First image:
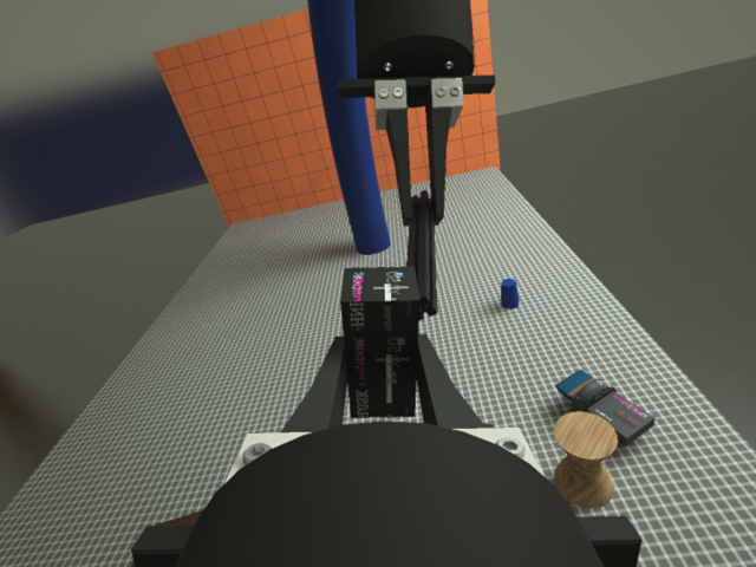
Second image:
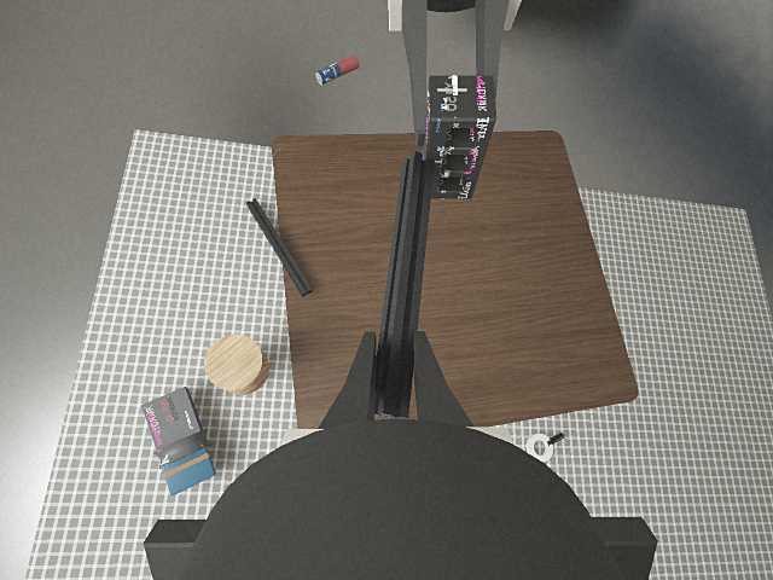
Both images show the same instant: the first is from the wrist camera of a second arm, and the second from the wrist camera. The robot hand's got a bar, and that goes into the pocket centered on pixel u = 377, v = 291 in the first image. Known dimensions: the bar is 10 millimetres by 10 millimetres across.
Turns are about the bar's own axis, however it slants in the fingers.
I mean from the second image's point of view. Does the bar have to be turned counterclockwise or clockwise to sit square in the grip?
Counterclockwise
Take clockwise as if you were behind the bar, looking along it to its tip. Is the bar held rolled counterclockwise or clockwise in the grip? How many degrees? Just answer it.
Clockwise, 31 degrees
